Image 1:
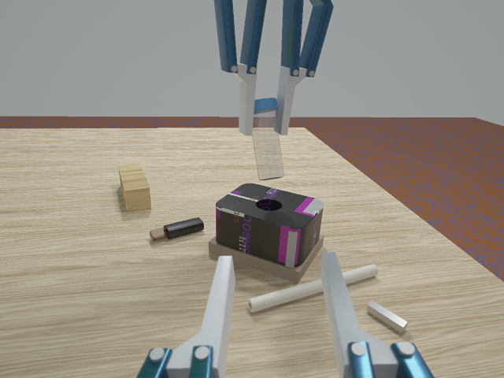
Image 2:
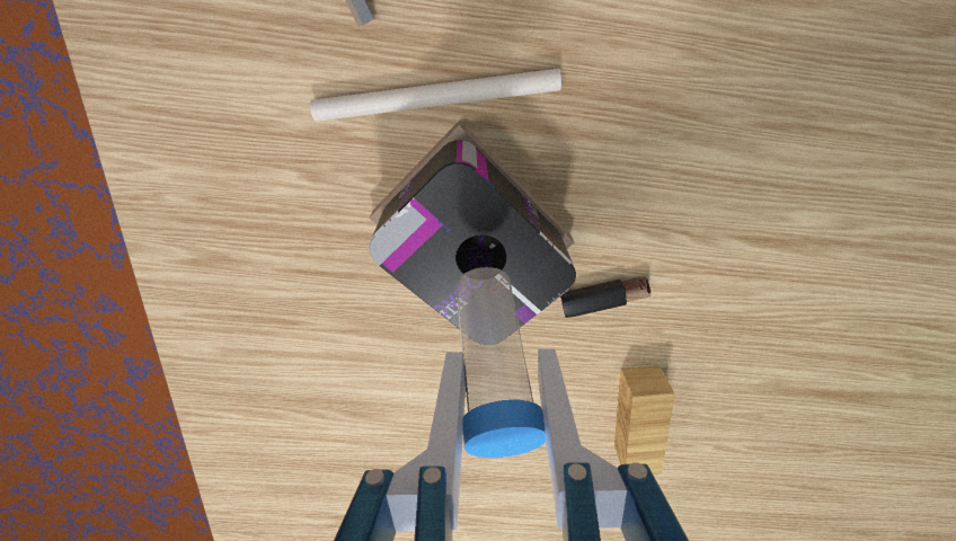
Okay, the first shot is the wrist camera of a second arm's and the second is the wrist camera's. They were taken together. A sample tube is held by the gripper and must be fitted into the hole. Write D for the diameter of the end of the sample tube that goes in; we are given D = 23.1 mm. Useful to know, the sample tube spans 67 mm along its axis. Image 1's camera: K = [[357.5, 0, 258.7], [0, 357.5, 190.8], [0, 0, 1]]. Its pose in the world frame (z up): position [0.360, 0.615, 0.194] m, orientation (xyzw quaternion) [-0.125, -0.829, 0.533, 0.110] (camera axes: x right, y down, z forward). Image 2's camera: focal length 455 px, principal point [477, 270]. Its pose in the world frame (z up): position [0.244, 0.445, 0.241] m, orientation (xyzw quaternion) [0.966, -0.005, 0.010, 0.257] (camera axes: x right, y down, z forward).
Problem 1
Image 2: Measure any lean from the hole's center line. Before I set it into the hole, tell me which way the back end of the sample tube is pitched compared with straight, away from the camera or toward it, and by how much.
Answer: Away from the camera by 21°
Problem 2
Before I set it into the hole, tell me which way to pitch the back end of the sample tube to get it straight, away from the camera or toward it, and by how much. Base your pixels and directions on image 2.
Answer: Toward the camera by 21°
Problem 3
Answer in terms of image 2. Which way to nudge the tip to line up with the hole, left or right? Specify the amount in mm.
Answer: left, 0.1 mm
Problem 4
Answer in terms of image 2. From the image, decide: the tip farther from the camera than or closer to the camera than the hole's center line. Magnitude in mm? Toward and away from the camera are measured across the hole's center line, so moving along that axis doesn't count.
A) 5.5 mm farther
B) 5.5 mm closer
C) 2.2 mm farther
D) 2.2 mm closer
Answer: D
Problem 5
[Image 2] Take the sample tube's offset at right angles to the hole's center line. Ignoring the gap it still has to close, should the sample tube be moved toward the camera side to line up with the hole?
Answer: No
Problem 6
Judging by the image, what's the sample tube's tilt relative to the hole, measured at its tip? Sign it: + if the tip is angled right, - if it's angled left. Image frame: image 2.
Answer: -4°
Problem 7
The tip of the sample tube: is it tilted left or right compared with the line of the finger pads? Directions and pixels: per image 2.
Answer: left
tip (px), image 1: [271, 178]
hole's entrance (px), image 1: [268, 204]
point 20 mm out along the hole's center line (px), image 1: [270, 184]
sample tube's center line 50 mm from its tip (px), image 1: [263, 121]
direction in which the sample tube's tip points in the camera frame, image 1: [0.15, 0.98, 0.11]
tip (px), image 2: [482, 283]
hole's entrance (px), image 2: [481, 258]
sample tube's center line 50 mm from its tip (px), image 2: [498, 394]
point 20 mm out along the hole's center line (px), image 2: [482, 279]
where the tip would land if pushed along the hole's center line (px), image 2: [481, 253]
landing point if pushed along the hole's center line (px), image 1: [269, 205]
